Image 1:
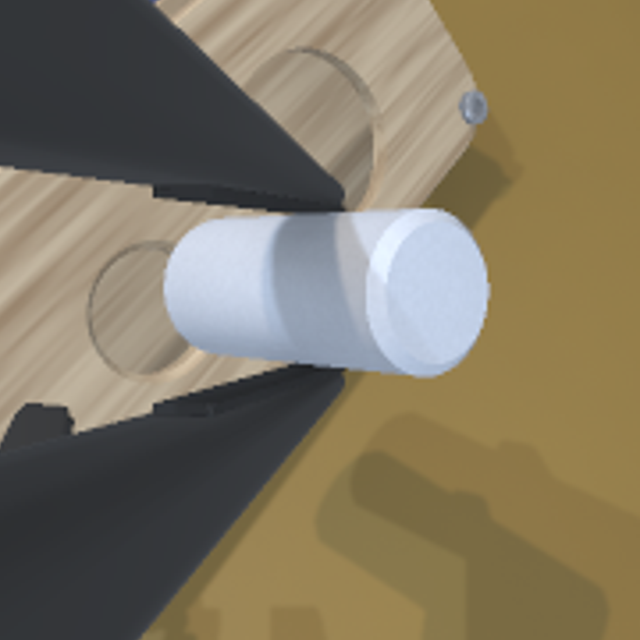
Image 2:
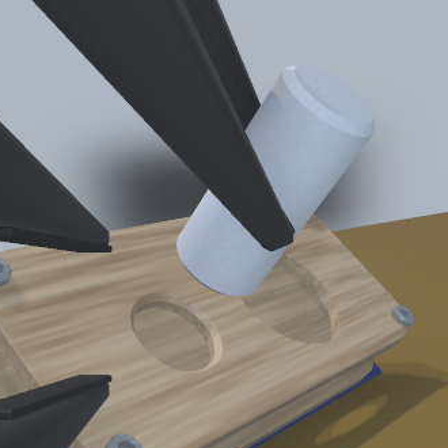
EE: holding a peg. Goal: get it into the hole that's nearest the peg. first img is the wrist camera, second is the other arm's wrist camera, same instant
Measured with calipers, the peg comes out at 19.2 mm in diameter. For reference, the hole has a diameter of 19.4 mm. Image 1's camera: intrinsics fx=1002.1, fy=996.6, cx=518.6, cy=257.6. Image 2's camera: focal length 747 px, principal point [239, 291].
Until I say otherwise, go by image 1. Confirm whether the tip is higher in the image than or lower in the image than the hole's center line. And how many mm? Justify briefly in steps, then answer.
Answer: Tip at [221, 286], hole at [157, 311]
Gap along the axis ≈ 16.8 mm
Pushed straight in, it lands at [158, 284]
Its miss has a component of 27.3 px up in the image
Scale that way ≈ 6.58 px/mm
Offset = 27.3 / 6.58 = 4.1 mm
Answer: higher, 4.1 mm
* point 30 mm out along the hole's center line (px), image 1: [276, 319]
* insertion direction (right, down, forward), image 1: [-0.76, 0.00, 0.65]
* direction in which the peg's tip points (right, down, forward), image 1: [-0.76, 0.00, 0.65]
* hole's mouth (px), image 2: [177, 331]
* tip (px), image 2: [215, 266]
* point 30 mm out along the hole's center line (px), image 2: [246, 232]
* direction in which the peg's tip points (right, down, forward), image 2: [-0.49, 0.66, 0.56]
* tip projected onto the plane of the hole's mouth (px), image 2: [179, 318]

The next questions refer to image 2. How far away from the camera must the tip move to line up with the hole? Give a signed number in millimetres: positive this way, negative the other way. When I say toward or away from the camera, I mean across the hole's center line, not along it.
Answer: -3.9

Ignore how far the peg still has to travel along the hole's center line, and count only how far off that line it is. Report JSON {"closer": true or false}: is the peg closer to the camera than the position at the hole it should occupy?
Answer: {"closer": false}

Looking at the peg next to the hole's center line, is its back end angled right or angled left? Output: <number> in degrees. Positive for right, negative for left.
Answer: 0
